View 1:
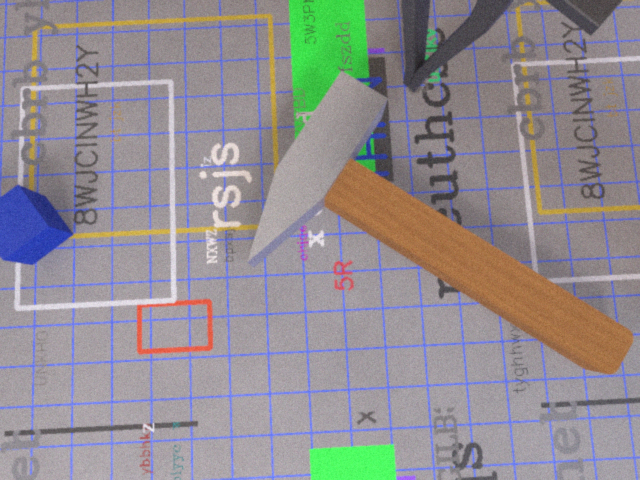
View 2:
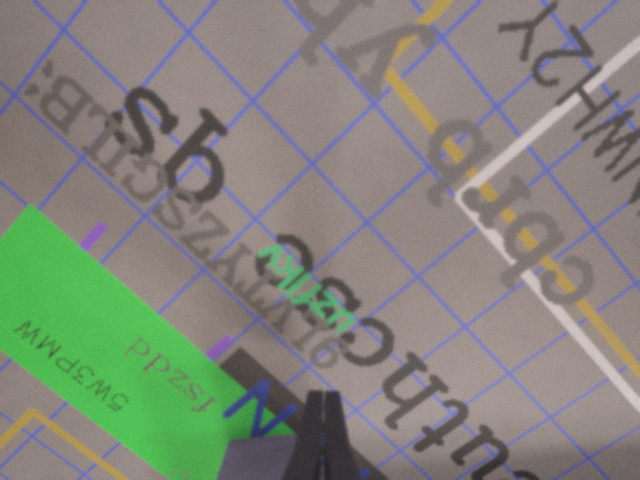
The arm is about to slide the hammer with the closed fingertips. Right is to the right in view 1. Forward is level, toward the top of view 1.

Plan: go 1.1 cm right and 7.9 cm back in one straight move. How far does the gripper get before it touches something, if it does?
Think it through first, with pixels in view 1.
Path of the gripper's tip: [413, 81] to [436, 220]
Height above the table: 1.5 cm to 1.5 cm
After 6.9 cm, a finger hits the hammer at [437, 211].
Answer: About 6.9 cm
